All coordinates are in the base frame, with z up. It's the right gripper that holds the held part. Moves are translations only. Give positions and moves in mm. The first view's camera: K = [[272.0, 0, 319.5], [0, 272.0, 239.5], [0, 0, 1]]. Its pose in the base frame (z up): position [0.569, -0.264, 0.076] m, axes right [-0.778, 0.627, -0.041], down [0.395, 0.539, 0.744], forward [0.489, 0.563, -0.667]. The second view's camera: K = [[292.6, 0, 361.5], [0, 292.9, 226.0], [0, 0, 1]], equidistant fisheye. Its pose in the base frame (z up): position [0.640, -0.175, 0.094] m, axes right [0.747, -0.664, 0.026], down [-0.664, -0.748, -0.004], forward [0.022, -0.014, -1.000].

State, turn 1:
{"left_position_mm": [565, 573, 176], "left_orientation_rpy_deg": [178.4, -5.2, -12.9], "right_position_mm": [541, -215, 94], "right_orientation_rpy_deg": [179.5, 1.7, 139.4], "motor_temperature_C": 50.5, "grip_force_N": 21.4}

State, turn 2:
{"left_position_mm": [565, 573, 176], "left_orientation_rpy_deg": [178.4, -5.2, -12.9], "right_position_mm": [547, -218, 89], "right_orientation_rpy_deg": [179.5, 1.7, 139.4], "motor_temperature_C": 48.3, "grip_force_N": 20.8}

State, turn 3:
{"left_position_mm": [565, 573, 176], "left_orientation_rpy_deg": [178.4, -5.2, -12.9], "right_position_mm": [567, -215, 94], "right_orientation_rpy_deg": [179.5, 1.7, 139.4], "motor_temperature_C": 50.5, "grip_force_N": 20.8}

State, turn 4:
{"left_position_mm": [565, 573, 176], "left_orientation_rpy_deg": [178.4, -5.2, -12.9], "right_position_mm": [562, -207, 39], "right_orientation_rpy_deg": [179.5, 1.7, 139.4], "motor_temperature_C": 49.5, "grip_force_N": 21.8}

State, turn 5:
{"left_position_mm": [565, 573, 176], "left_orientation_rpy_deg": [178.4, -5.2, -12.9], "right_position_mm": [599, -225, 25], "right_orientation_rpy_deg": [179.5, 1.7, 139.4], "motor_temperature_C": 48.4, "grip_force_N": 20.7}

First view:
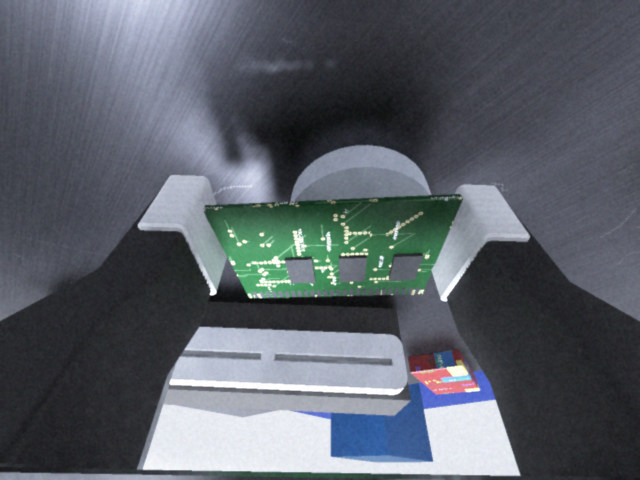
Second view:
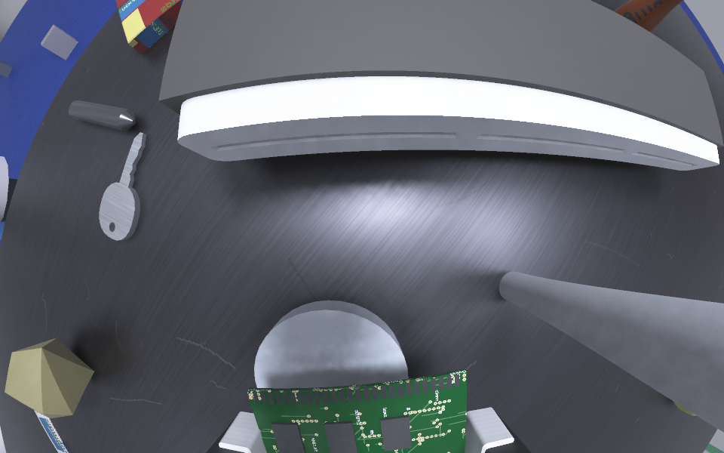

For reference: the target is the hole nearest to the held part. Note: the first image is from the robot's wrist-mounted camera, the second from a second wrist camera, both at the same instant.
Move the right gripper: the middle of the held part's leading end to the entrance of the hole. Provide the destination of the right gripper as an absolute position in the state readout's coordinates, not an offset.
[634, -179, 26]
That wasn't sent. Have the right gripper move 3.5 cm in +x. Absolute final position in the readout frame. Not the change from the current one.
[634, -225, 25]
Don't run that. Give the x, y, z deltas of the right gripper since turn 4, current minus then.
[37, -18, -14]
